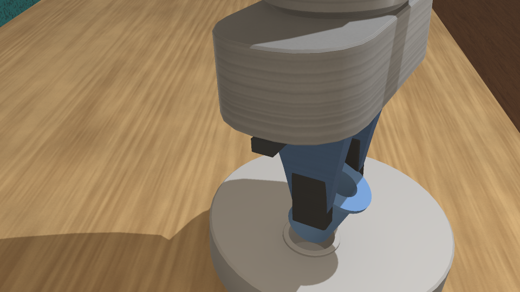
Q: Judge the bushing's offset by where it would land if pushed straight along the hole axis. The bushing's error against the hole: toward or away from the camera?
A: Toward
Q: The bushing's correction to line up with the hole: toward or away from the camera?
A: Away
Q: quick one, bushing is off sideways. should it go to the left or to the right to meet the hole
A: to the right
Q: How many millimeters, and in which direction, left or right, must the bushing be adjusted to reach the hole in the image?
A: 1.9 mm, right
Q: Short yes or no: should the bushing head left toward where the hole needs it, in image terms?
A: No
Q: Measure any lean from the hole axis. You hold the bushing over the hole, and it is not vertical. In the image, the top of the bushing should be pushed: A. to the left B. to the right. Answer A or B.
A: A
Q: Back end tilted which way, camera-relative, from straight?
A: Toward the camera.
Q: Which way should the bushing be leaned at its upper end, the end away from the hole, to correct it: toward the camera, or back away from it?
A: Back away from it
